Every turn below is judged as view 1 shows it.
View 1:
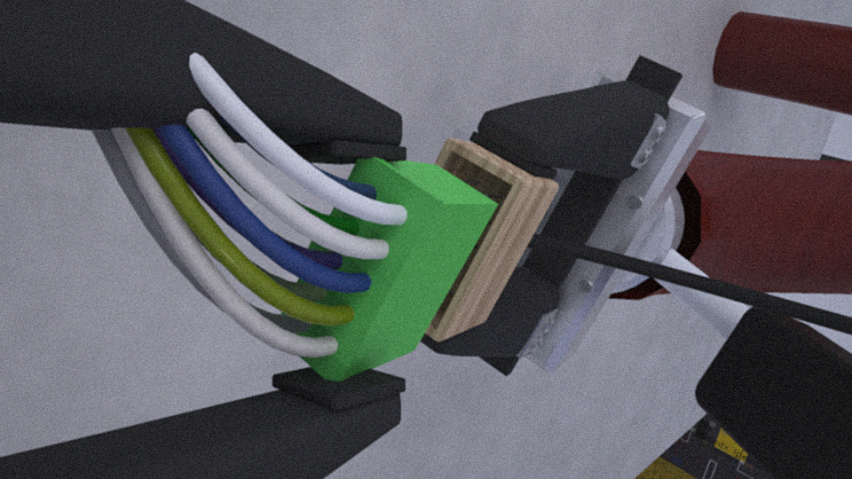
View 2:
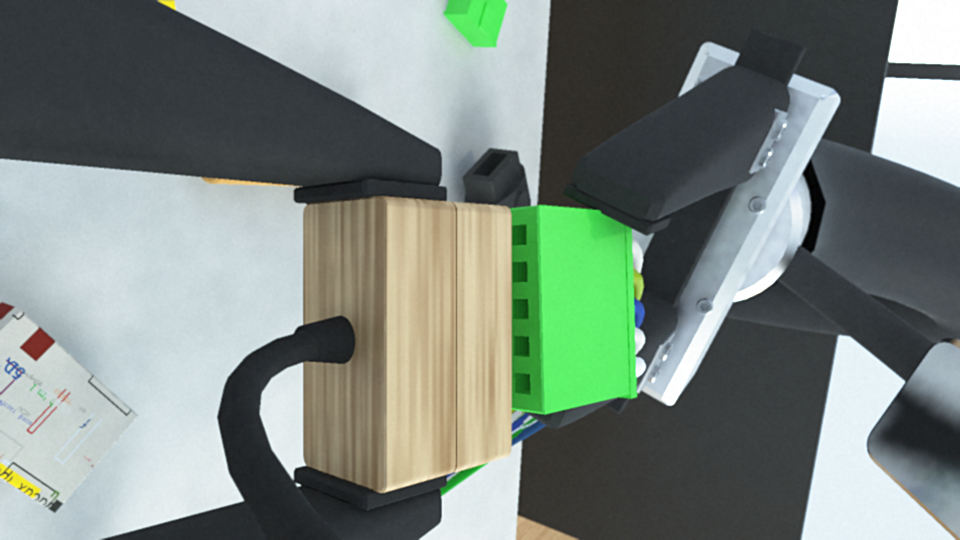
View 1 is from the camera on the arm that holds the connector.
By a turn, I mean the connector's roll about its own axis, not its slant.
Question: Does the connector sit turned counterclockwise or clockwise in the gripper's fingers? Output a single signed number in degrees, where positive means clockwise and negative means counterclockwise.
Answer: 31
